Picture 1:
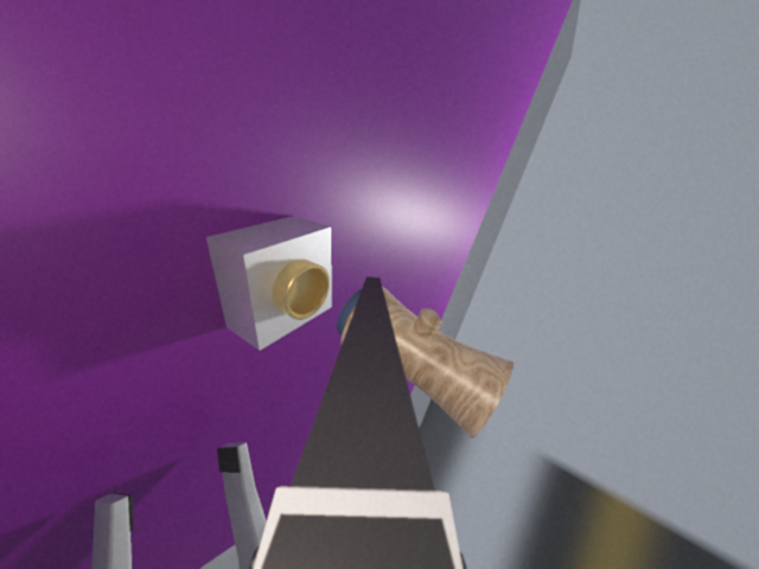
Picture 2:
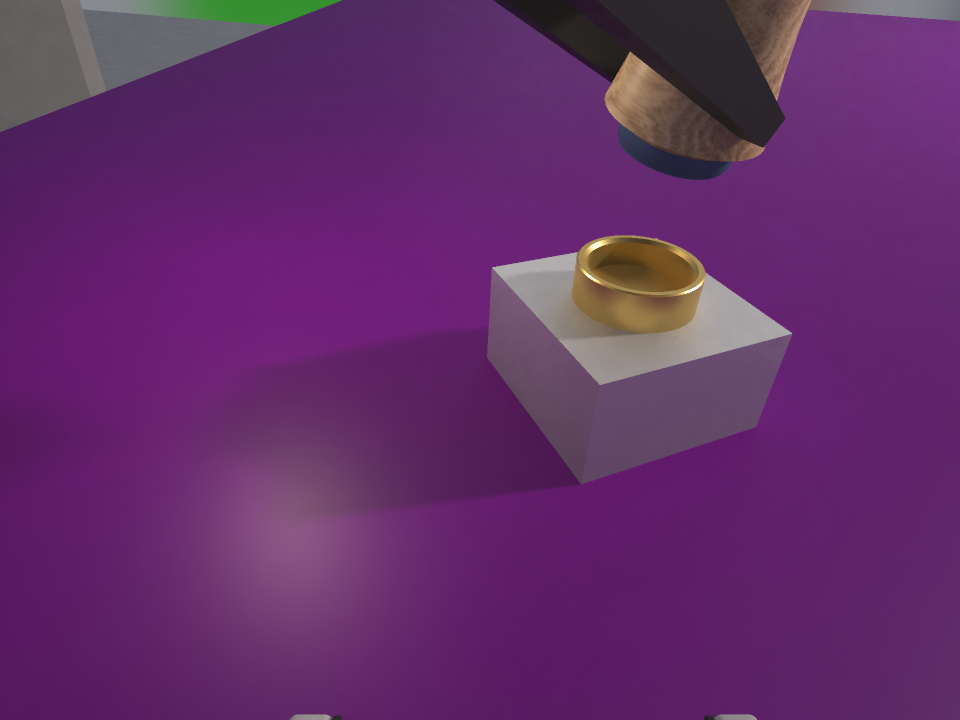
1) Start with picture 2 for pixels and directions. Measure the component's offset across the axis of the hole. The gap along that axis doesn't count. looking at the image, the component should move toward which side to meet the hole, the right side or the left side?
the left side
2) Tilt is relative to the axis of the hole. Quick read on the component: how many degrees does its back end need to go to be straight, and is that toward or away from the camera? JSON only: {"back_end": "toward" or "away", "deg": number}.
{"back_end": "away", "deg": 6}
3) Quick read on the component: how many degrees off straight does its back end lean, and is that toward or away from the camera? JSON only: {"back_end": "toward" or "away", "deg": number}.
{"back_end": "toward", "deg": 6}
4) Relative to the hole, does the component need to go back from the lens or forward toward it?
Forward toward the lens, 1.5 mm.
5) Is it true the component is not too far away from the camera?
No
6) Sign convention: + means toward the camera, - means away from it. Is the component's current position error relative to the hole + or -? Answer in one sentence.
The error is -.
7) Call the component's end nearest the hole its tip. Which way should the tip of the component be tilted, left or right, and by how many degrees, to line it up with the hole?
Right, 10 degrees
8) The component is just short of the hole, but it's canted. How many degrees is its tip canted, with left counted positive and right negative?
+10°
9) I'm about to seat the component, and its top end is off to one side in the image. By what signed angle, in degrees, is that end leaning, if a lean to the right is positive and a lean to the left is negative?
10°
